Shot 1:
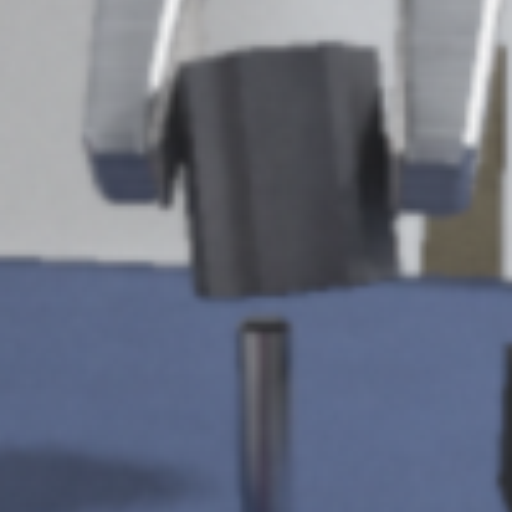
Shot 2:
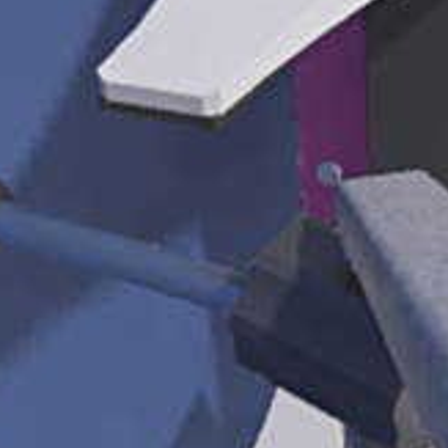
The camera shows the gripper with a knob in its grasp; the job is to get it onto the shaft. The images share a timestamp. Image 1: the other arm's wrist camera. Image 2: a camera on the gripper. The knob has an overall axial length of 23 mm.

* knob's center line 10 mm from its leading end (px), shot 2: (352, 325)
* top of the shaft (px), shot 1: (264, 318)
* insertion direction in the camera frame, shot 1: [0.00, 0.99, 0.15]
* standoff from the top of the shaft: 3 mm
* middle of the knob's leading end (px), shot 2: (284, 290)
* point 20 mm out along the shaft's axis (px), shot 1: (262, 120)

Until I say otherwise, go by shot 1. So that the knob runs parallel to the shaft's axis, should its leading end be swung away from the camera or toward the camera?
away

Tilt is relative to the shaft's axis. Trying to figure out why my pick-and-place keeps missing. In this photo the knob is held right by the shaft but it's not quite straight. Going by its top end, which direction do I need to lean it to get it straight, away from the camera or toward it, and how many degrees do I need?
Toward the camera, 7°
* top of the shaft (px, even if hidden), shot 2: (267, 303)
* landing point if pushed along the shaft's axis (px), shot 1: (297, 317)
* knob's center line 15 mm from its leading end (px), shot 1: (282, 141)
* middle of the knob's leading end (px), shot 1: (297, 288)

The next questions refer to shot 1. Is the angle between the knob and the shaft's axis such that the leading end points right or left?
right

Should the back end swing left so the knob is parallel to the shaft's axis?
no
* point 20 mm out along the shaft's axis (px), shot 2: (416, 350)
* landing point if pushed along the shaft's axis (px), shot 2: (263, 284)

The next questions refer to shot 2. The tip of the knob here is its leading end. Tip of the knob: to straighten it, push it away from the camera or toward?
Toward

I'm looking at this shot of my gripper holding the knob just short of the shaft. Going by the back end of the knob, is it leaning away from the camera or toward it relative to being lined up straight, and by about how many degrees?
Toward the camera, 2°
